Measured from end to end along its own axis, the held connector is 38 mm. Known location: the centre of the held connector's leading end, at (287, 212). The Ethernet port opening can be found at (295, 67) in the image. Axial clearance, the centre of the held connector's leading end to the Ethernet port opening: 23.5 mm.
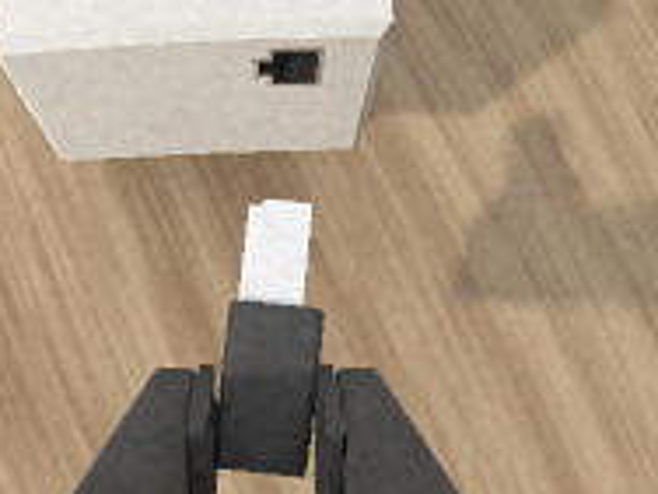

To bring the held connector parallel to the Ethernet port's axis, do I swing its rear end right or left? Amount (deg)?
right, 8°

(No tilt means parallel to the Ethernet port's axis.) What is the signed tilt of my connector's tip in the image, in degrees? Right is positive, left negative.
8°

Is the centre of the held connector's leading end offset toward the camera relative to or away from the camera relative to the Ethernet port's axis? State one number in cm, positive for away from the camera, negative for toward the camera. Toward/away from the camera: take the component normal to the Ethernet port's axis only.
-0.02
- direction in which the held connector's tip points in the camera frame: [0.11, -0.99, 0.09]
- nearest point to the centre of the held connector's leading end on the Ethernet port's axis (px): (301, 212)
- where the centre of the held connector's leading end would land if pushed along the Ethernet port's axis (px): (282, 67)
